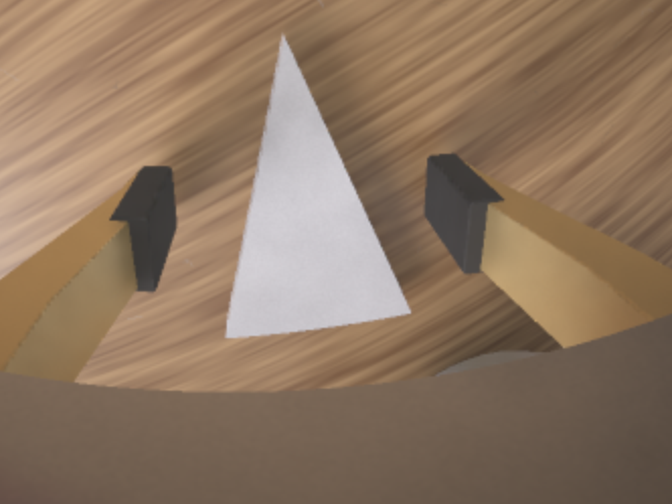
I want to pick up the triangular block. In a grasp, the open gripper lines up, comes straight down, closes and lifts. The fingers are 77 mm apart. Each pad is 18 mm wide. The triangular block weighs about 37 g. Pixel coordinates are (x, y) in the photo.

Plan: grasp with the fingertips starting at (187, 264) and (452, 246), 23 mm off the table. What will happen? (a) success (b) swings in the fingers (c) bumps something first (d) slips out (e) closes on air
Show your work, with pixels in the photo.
Way in: clear.
Between the pads: nothing. They close 9 mm short of it.
Answer: e
